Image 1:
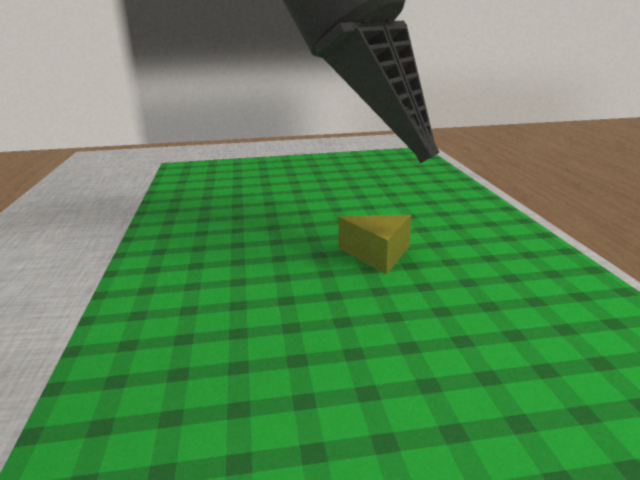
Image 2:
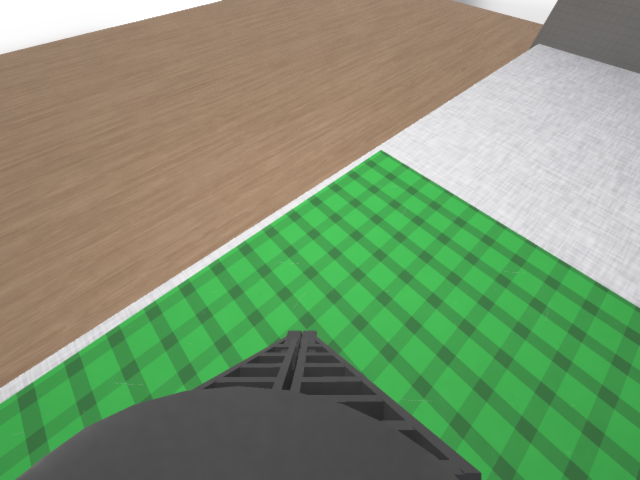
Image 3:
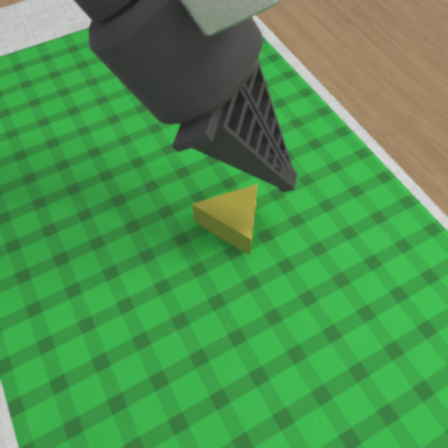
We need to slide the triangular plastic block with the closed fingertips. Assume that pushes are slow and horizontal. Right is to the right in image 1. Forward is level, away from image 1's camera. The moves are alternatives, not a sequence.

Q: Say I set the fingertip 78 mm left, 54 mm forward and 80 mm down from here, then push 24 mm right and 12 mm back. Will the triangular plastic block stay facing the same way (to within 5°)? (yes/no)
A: yes

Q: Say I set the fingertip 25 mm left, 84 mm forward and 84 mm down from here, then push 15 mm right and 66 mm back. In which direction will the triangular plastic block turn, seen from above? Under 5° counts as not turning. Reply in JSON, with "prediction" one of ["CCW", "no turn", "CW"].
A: {"prediction": "CW"}

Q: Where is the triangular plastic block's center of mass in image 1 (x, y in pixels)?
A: [378, 239]

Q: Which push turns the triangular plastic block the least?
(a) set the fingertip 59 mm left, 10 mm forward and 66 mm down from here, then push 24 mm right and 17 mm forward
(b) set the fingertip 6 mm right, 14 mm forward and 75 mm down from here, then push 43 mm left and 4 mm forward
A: (a)
